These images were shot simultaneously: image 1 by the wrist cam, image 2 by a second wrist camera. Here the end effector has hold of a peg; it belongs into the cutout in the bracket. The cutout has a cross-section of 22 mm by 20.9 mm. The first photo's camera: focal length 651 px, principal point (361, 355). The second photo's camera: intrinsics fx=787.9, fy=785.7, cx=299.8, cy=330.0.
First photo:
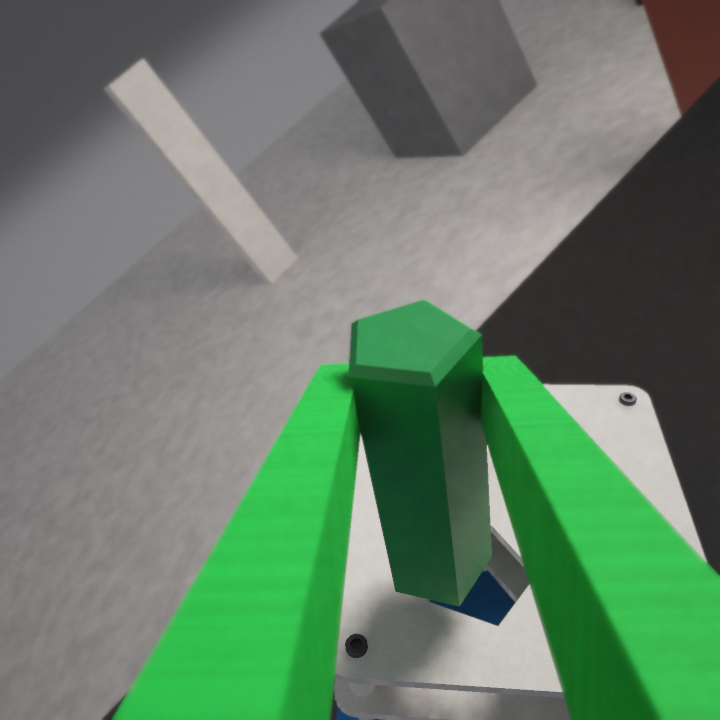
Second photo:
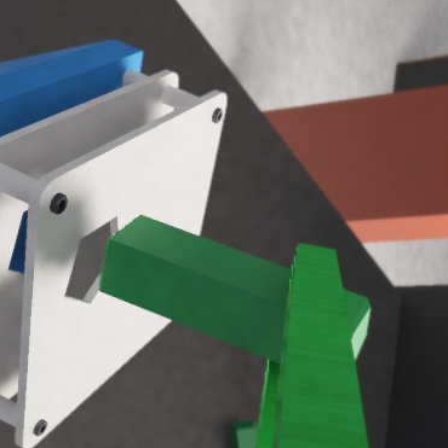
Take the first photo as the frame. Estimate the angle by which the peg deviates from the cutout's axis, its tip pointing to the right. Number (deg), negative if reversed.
4.4

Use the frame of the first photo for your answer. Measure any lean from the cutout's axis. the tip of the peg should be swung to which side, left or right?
left

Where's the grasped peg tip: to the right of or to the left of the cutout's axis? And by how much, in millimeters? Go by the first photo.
7.2 mm left

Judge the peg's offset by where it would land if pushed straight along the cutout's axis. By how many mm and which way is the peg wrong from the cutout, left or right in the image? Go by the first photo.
7.2 mm left

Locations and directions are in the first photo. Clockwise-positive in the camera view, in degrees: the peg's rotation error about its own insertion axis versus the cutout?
-4.6°

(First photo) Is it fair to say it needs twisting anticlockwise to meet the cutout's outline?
No

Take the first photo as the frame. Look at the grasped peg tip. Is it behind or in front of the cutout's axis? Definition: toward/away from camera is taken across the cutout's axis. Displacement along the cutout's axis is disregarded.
in front

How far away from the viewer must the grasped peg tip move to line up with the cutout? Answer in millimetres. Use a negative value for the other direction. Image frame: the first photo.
4.1
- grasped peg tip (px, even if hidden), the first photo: (438, 563)
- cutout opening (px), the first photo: (476, 571)
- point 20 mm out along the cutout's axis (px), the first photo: (480, 508)
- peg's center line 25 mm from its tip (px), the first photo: (426, 475)
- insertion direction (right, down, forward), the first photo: [0.08, 0.77, 0.63]
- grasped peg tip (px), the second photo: (120, 256)
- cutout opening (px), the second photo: (95, 262)
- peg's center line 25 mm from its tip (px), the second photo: (225, 296)
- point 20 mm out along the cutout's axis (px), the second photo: (173, 299)
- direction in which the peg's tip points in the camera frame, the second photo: [-0.91, -0.35, 0.22]
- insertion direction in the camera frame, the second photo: [-0.89, -0.41, 0.17]
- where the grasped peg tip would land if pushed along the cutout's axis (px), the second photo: (88, 241)
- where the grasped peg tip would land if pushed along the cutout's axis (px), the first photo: (438, 587)
